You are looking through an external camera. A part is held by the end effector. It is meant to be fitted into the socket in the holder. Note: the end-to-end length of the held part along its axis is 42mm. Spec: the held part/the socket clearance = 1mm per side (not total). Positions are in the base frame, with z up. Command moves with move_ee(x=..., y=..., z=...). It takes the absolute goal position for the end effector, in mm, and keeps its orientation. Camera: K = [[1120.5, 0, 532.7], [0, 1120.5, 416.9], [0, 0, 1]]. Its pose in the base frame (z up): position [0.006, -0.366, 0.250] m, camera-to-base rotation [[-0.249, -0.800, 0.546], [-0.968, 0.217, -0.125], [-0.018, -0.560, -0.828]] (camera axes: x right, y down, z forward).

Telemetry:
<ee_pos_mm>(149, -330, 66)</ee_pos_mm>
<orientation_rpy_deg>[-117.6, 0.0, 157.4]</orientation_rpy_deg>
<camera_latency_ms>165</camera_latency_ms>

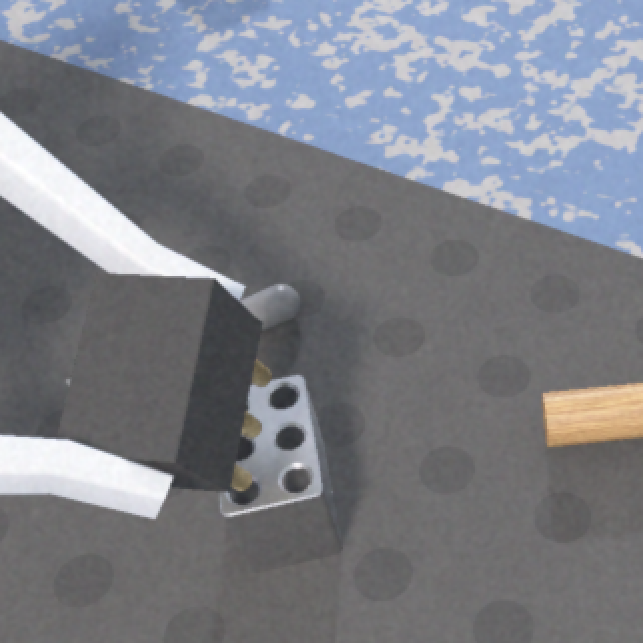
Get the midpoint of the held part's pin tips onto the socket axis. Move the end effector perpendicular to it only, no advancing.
move_ee(x=151, y=-336, z=66)
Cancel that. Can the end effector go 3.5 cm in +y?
move_ee(x=149, y=-295, z=66)
